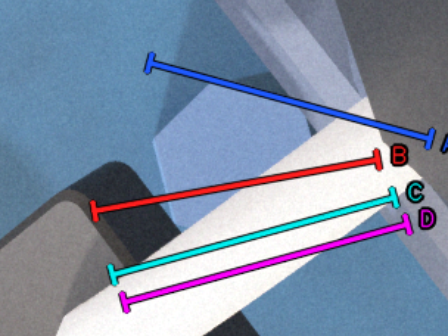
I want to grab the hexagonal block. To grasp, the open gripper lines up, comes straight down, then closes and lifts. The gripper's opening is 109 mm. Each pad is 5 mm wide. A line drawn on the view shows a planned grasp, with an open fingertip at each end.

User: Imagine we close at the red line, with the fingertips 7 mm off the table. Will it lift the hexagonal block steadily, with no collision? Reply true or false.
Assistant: true
